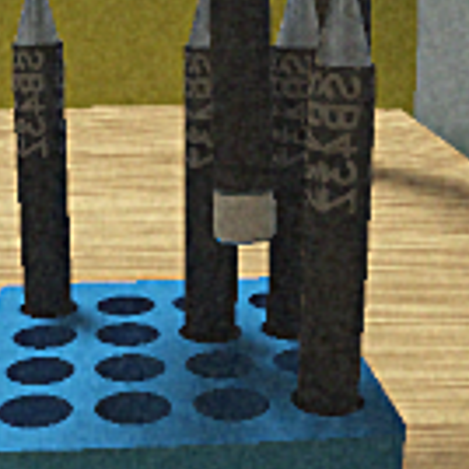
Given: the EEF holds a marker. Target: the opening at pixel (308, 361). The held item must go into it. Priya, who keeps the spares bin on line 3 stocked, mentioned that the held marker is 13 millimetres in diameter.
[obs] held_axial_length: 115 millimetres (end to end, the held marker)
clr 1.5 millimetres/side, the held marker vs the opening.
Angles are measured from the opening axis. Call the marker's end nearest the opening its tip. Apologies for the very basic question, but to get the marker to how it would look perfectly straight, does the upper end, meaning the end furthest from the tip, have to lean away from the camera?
No
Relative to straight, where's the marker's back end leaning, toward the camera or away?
It's leaning away from the camera.
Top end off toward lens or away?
away
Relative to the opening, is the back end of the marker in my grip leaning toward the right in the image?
No
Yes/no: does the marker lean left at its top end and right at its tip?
yes
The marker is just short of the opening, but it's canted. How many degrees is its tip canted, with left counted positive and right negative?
-2°
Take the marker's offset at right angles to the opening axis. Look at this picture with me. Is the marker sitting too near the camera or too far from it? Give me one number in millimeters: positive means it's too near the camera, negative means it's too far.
+3.9 mm
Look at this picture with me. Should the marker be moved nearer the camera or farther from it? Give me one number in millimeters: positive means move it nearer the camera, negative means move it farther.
-3.9 mm
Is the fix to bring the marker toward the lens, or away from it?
Away from the lens, 3.9 mm.
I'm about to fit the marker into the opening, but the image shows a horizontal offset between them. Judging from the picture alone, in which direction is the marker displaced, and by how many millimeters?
Left, 15.2 mm.
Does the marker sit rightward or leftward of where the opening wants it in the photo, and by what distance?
Leftward, 15.2 mm
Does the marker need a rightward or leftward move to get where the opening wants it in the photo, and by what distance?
Rightward, 15.2 mm
